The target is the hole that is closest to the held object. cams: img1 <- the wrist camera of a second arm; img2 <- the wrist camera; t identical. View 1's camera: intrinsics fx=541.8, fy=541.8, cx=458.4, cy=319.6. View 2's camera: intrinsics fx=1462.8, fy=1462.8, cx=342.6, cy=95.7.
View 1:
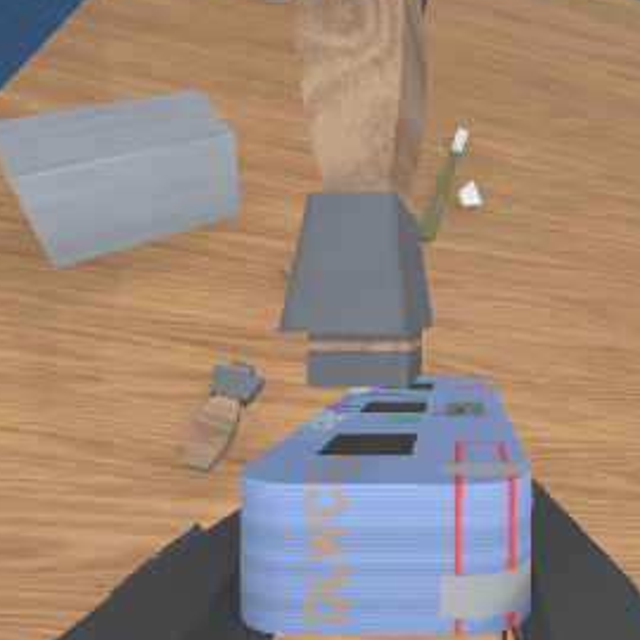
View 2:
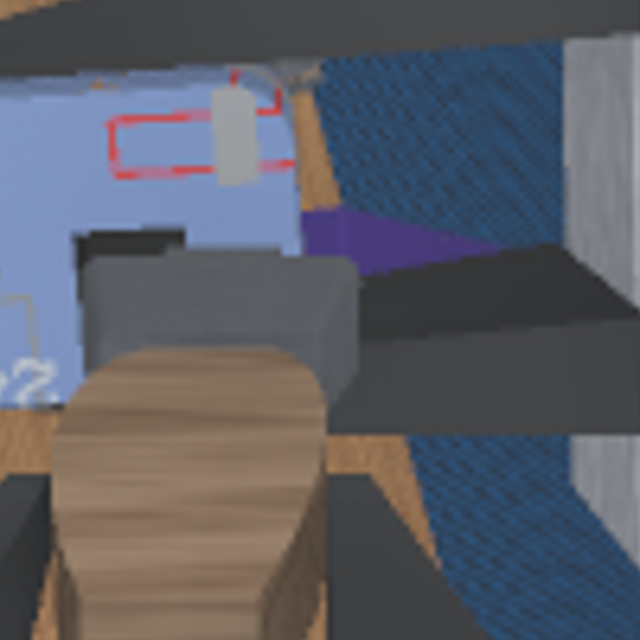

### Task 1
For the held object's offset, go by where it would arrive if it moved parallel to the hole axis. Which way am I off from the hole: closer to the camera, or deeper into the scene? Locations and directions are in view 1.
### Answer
Closer to the camera.
